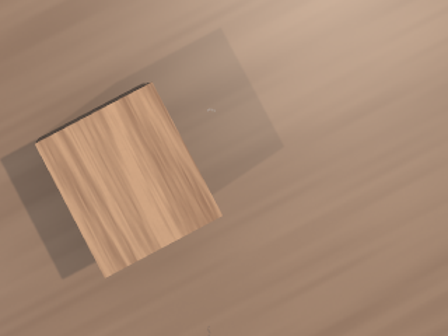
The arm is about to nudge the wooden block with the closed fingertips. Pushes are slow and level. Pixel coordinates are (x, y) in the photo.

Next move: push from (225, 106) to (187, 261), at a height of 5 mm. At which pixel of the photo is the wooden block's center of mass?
(124, 174)

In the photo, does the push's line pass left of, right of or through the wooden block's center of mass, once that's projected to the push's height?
Right of it

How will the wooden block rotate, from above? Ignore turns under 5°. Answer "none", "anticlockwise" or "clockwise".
clockwise
